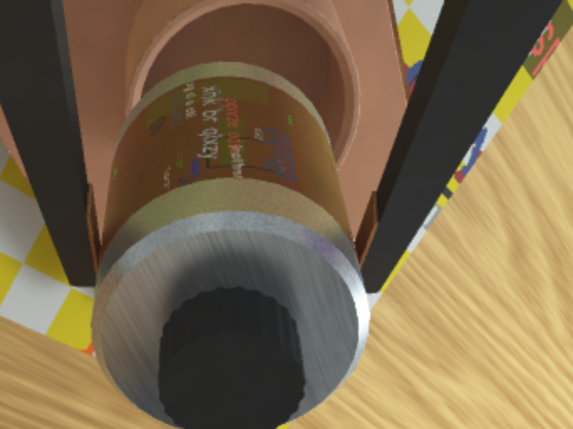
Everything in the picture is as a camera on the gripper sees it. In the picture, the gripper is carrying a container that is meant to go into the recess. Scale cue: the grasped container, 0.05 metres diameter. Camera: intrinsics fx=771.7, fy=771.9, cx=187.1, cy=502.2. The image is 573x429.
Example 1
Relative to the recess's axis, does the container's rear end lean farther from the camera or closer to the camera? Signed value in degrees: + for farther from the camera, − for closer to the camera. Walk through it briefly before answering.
If it were straight, the container would be seen about 30° from end-on
It's seen about 28° from end-on
Its rear end leans 30 - 28 = 2° closer to the camera, so its leading end points farther from the camera
=> -2

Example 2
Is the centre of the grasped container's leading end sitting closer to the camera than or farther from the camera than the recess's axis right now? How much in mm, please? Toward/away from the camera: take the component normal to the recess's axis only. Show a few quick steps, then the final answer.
Leading end at x=221, y=175, recess at x=242, y=122
Gap along the axis ≈ 32.4 mm
Pushed straight in, it lands at x=213, y=107
Its miss has a component of 20.2 px closer to the camera
Scale that way ≈ 3.89 px/mm
Offset = 20.2 / 3.89 = 5.2 mm
=> 5.2 mm closer

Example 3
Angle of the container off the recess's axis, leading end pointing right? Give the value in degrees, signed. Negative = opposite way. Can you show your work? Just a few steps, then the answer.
Leading end at x=221, y=175
50 mm back along its center line: x=227, y=308
If it were straight, that would be at x=237, y=315
The difference has a component of 8.4 px left
At about 5.31 px/mm, that's 8.4 / 5.31 = 1.6 mm
Its rear end leans asin(1.6 / 50) = 2° that way, so its leading end points right
=> 2
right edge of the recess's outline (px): x=346, y=102
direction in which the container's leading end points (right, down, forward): [0.00, -0.77, 0.63]
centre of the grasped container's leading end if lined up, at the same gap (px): x=253, y=190
